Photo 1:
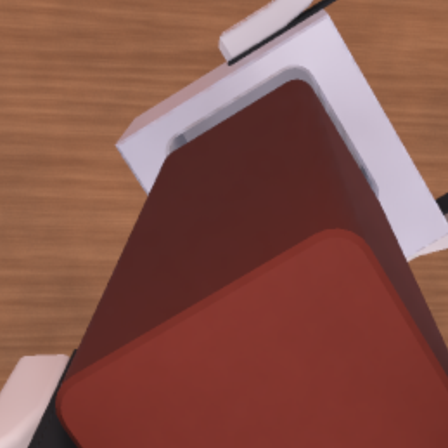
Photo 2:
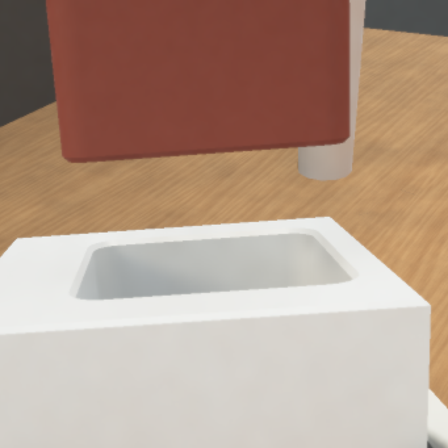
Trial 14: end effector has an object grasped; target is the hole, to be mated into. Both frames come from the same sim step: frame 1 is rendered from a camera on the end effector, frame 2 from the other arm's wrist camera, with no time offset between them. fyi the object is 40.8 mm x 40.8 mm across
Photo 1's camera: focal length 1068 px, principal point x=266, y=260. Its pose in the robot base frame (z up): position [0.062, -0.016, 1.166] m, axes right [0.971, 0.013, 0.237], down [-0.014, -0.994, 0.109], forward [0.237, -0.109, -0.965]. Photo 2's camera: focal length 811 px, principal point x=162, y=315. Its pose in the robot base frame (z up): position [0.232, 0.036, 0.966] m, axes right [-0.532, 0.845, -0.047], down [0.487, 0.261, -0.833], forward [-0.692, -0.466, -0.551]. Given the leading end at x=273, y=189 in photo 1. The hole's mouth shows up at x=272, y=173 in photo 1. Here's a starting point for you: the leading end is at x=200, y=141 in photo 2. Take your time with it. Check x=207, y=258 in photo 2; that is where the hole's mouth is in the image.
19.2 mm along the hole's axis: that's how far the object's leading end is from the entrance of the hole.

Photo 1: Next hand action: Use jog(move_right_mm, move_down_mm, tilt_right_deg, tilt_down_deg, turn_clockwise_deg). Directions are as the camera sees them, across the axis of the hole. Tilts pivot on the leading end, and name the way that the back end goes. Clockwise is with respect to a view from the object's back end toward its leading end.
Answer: jog(0.0, 0.0, 0, 0, 0)

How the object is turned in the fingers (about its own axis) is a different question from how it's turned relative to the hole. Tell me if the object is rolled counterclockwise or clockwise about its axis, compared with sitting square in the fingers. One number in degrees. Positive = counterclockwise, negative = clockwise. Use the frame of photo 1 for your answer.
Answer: 29

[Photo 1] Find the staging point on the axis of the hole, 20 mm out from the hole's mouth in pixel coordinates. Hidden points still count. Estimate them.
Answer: x=273, y=190

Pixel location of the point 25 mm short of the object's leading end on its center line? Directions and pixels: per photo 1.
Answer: x=274, y=214

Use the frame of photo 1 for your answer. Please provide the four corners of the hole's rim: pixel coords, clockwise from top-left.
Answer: x=161, y=146, x=300, y=61, x=382, y=199, x=246, y=278

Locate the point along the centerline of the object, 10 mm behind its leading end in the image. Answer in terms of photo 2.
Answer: x=197, y=77

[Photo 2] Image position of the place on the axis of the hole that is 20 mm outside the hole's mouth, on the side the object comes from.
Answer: x=200, y=137

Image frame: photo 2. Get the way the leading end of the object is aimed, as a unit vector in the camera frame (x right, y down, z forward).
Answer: [0.07, 0.95, 0.29]

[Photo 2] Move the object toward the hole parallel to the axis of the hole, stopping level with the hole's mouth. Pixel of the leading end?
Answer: x=207, y=258

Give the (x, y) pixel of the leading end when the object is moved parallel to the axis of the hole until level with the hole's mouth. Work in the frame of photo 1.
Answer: x=272, y=173
